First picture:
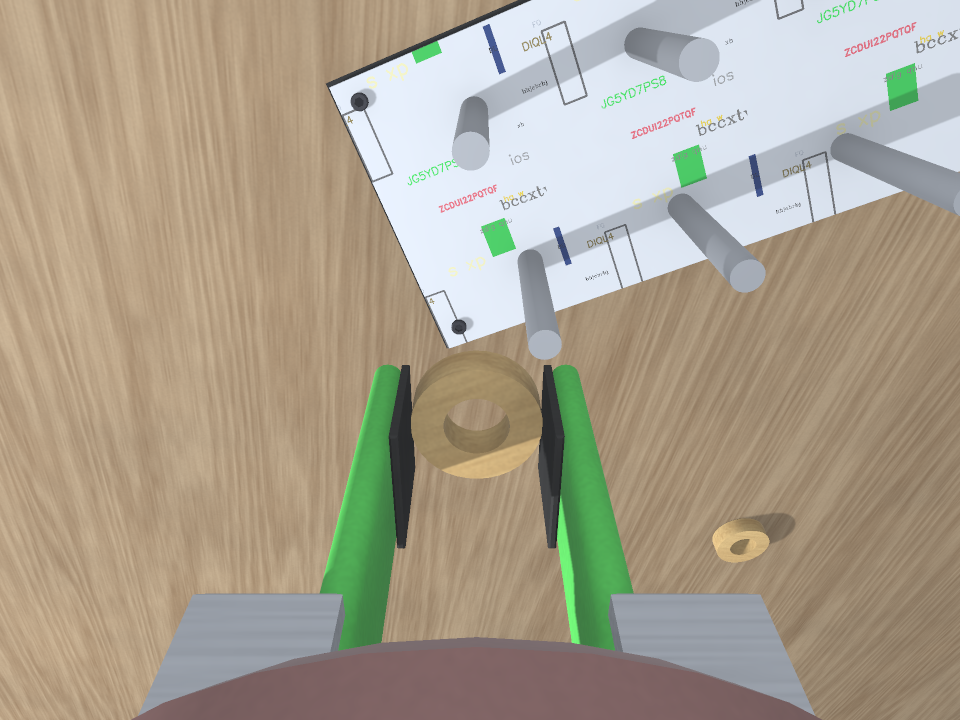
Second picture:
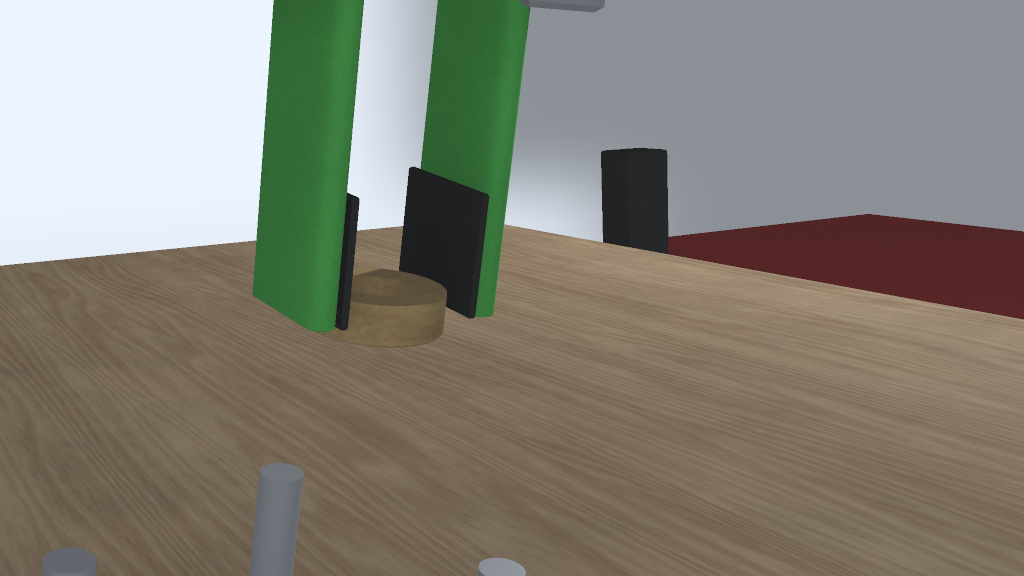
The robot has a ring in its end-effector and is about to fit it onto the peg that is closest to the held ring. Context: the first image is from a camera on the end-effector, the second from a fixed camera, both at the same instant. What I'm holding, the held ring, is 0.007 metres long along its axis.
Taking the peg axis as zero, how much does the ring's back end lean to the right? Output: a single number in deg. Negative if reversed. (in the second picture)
-1.5
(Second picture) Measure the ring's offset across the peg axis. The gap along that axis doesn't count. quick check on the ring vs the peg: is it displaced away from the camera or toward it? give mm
away from the camera, 7.3 mm
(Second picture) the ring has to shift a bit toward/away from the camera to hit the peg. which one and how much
toward, 7.3 mm
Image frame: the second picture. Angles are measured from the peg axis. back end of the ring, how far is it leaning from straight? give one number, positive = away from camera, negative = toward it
+1.5°
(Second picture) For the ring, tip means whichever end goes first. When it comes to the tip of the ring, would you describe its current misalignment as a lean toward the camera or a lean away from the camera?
Toward
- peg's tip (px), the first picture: [545, 344]
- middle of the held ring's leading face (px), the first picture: [476, 404]
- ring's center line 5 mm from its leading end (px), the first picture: [476, 421]
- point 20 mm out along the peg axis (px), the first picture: [554, 395]
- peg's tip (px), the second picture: [281, 472]
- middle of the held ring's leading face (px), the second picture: [373, 326]
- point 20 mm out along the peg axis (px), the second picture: [295, 351]
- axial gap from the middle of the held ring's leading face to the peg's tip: 22.9 mm
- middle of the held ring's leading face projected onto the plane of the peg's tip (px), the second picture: [357, 460]
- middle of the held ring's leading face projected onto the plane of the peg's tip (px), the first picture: [477, 345]
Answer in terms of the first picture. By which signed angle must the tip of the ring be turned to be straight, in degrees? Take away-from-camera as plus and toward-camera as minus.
+2.1°
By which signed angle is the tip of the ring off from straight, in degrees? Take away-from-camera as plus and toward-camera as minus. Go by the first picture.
-2.1°
